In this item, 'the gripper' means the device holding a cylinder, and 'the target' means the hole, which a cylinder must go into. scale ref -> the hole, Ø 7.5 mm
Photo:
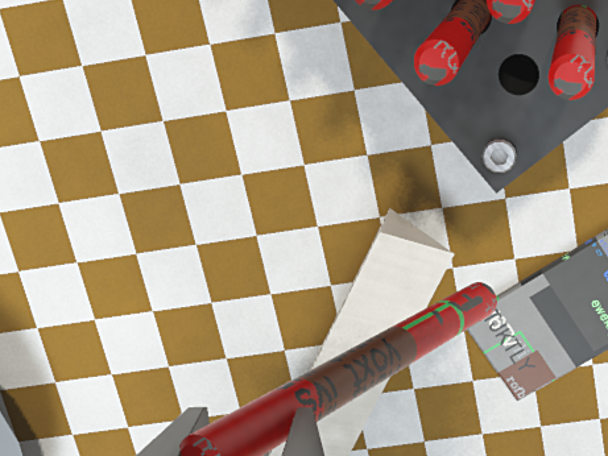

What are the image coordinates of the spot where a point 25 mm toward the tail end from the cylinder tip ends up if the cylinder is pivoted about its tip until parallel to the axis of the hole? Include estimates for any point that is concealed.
[465, 364]
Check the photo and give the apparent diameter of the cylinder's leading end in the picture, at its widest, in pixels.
26
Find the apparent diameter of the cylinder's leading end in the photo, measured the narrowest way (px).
23
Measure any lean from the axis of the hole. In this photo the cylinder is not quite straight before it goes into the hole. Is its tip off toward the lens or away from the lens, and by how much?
Away from the lens, 2°
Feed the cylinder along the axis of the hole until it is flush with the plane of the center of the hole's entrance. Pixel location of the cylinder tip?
[494, 251]
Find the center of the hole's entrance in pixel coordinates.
[518, 74]
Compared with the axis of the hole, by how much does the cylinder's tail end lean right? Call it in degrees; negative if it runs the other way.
-21
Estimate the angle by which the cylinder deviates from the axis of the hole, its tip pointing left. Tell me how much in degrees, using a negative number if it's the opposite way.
-21
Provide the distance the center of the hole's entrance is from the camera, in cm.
19.2 cm
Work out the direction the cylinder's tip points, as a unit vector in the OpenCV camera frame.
[0.44, -0.26, 0.86]
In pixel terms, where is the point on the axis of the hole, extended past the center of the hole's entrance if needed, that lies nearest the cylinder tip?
[508, 104]
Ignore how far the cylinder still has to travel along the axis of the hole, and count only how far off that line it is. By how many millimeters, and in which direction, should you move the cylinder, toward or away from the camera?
34.0 mm toward the camera
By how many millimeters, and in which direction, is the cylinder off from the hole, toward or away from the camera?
34.0 mm away from the camera
